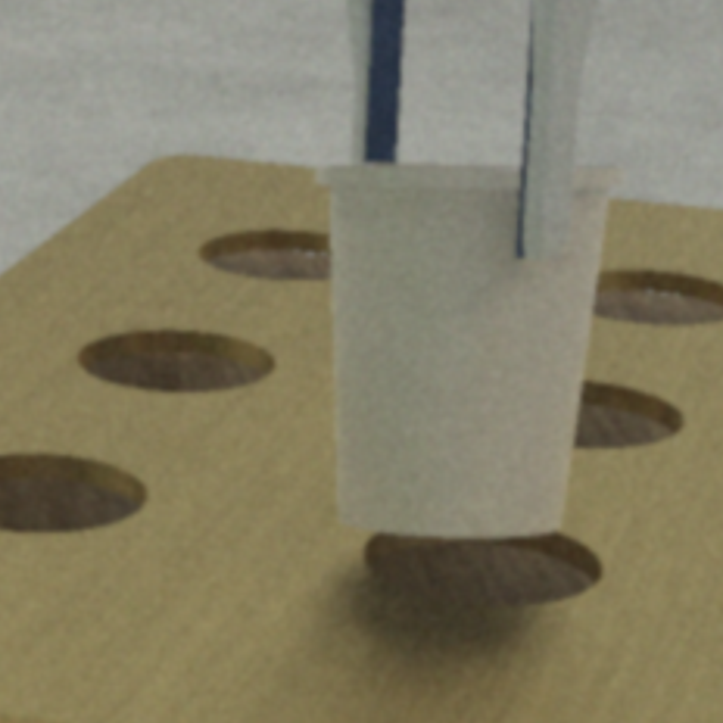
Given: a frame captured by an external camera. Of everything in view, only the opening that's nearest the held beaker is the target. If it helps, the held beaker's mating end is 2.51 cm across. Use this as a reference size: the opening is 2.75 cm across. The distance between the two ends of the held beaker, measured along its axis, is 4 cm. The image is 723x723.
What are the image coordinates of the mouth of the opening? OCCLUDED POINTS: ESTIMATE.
(481, 559)
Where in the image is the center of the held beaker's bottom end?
(448, 522)
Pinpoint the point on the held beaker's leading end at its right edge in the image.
(560, 526)
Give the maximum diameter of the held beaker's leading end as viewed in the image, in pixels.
222
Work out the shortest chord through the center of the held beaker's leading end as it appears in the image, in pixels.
29
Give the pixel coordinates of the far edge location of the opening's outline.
(485, 517)
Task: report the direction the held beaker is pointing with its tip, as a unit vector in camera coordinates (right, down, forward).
[0.00, 0.97, 0.24]
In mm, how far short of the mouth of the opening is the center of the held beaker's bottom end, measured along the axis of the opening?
5.4 mm
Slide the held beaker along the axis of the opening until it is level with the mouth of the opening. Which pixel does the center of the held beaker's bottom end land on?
(443, 565)
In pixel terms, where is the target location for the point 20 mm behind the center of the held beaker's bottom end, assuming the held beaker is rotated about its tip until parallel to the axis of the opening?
(465, 354)
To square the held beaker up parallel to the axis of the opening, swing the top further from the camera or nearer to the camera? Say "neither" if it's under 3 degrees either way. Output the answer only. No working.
nearer
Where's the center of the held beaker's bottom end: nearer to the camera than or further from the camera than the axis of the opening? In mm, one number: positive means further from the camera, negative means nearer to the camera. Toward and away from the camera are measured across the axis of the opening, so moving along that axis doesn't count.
-2.8
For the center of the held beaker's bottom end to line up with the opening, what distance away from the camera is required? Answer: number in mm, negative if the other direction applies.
2.8
